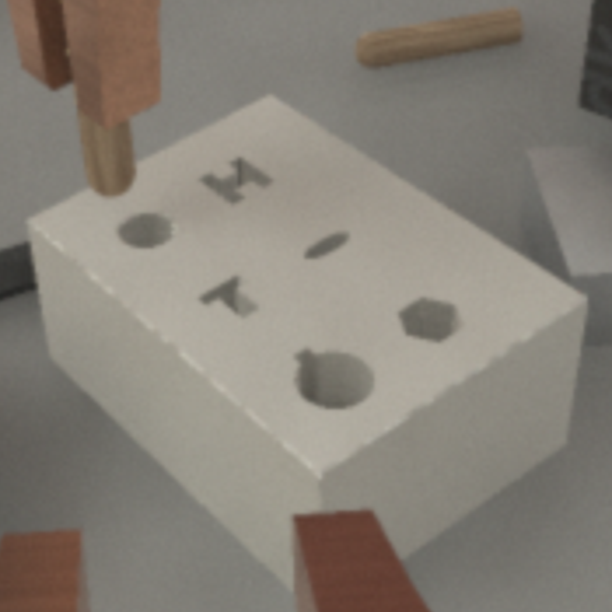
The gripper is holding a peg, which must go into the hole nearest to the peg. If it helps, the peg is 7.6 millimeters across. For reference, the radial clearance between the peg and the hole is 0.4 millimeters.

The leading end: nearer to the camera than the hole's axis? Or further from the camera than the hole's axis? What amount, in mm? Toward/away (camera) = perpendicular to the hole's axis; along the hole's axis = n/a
Further, 1.7 mm
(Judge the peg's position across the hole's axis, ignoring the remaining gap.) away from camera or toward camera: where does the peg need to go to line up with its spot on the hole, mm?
toward camera, 1.7 mm
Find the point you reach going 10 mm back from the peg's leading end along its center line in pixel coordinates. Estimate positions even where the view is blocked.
(106, 138)
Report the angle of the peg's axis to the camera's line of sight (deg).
54°
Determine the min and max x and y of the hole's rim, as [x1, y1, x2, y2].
[119, 211, 174, 246]
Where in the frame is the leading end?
(113, 192)
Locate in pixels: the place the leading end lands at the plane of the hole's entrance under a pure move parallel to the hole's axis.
(117, 225)
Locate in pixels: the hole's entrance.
(146, 229)
